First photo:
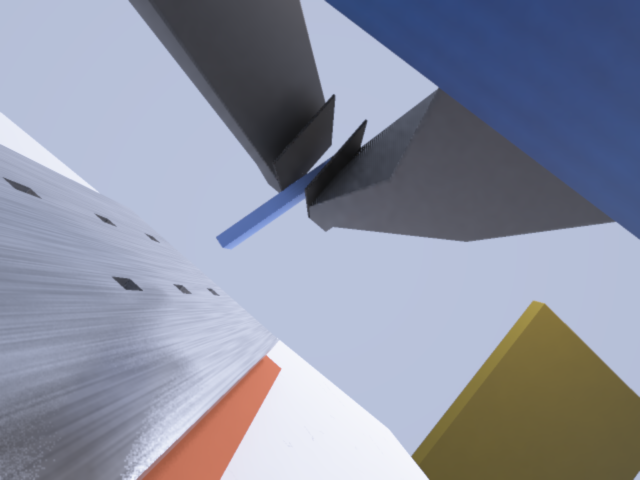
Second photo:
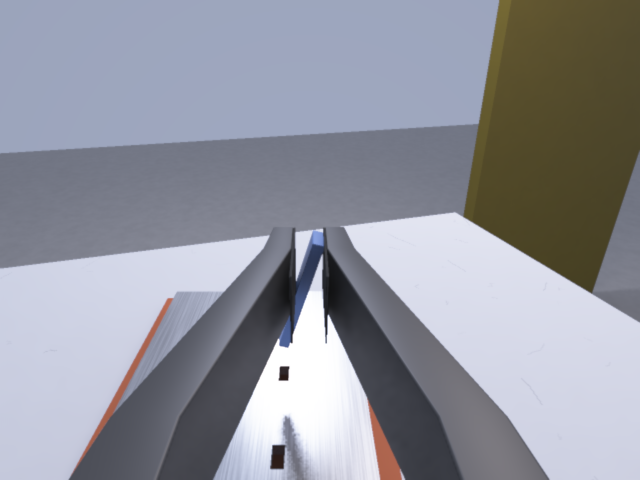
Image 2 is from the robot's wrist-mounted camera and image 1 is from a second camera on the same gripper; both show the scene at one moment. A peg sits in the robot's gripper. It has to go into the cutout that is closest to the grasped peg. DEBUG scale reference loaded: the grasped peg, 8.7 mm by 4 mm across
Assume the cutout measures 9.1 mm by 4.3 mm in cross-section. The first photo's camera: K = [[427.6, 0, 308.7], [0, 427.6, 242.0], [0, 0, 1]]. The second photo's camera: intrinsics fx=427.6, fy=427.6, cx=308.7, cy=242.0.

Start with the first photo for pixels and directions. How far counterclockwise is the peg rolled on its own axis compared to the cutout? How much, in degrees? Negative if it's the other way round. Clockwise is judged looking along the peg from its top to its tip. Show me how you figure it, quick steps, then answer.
Across its tip, its midline runs from [219, 238] to [226, 249]
Matched to the cutout, that would run from [219, 238] to [226, 249]
So it's rolled about 0°
Answer: 0

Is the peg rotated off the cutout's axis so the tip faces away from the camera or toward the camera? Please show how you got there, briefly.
If it were straight, the peg would be seen about 88° from end-on
It's seen about 78° from end-on
Its top leans 88 - 78 = 10° toward the camera, so its tip points away from the camera
Answer: away

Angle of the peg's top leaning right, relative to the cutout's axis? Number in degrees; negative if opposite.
14

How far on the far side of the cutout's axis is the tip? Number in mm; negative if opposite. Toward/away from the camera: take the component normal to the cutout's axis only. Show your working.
The first photo: tip at [223, 243], cutout at [182, 289]
The second photo: tip at [284, 339], cutout at [284, 373]
Let g be the gap along the axis, d the offset away from the first photo's camera, and s the offset to the right in the first photo
s ≈ 0.1 mm
In the first photo it looks 17.7 mm out along the axis: 0.98 g + 0.17 d = 17.7
In the second photo it looks 12.1 mm out along the axis: 0.74 g + 0.66 d + 0.12 s = 12.1
Solving: g = 18.5 mm, d = -2.4 mm
Answer: -2.4
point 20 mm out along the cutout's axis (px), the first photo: [227, 239]
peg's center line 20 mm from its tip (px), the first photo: [277, 205]
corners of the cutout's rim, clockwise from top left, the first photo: [172, 283], [182, 285], [192, 294], [183, 293]
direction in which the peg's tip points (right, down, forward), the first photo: [-0.82, 0.56, 0.05]
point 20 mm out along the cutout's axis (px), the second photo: [282, 332]
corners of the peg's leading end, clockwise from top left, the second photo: [279, 330], [289, 332], [288, 348], [278, 346]
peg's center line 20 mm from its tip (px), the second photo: [297, 299]
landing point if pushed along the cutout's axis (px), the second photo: [285, 376]
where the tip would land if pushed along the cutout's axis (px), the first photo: [182, 290]

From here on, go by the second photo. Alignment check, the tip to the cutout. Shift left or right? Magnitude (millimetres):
left, 0.5 mm
